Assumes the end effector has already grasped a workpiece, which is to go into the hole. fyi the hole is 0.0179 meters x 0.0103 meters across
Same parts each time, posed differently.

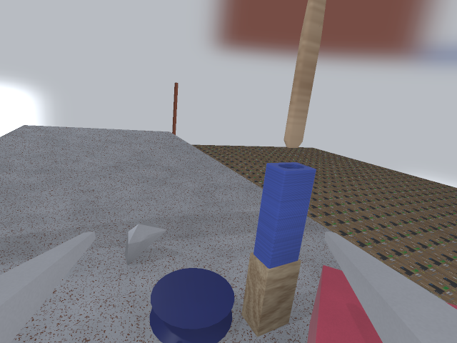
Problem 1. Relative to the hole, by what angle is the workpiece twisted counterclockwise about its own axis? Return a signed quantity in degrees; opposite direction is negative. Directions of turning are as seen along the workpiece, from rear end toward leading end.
0
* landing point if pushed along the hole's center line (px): (288, 166)

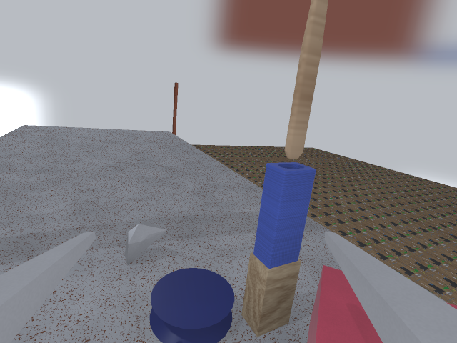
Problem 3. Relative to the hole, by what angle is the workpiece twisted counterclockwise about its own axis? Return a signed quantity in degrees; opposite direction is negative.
0
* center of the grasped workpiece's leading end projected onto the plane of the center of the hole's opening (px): (291, 166)

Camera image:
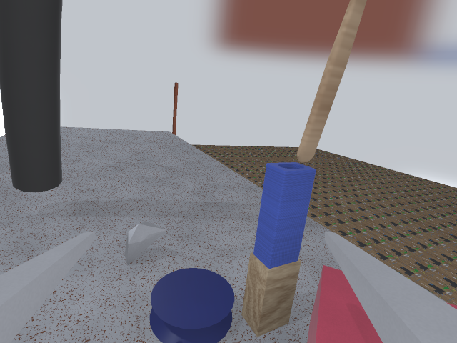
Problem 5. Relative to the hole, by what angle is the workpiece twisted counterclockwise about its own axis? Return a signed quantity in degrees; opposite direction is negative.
2
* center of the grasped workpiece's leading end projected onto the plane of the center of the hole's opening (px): (302, 164)

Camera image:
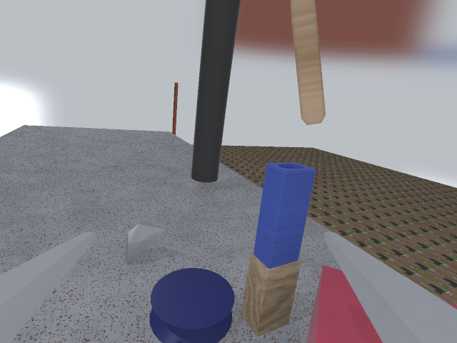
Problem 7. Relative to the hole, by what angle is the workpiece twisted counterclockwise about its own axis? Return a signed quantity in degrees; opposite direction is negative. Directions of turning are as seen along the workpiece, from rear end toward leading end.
-43
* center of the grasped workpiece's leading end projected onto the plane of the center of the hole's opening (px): (305, 170)

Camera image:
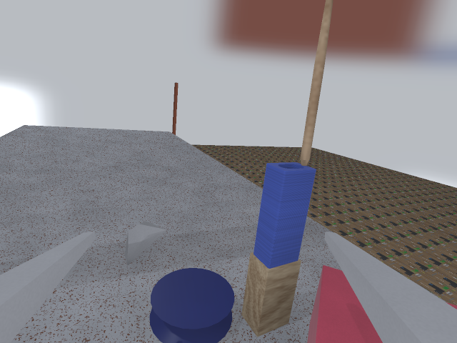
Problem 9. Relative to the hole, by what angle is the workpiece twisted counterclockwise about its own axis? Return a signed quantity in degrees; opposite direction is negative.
40
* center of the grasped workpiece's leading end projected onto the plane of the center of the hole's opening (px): (304, 165)

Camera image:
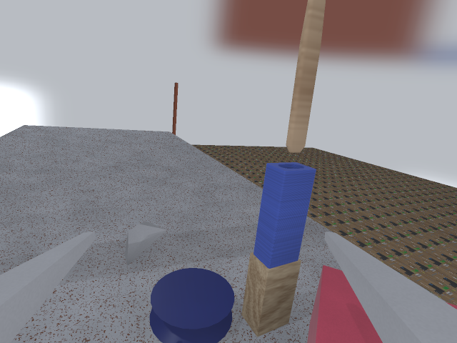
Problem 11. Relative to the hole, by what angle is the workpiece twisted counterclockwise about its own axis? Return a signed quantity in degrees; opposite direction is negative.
-4
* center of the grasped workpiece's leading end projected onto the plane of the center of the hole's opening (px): (292, 165)

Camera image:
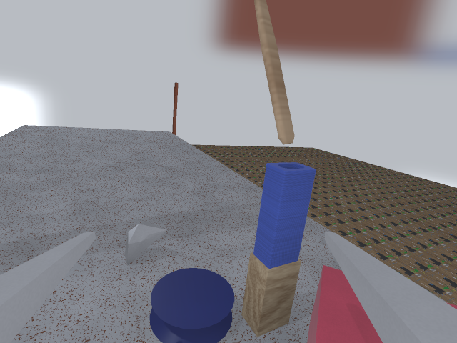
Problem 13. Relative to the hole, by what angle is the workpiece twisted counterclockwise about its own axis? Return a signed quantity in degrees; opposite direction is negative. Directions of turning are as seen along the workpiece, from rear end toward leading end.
15
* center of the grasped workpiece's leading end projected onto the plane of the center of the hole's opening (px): (284, 164)

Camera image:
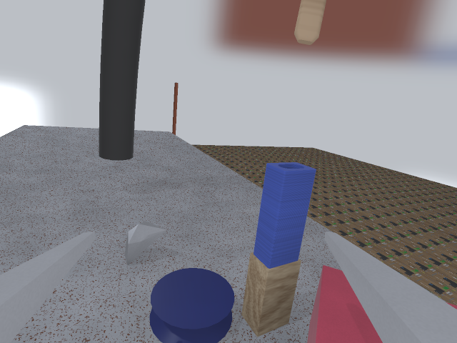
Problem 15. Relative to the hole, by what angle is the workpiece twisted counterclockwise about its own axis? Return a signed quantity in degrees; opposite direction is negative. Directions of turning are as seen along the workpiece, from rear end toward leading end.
-35
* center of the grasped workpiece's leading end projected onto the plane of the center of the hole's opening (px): (284, 166)
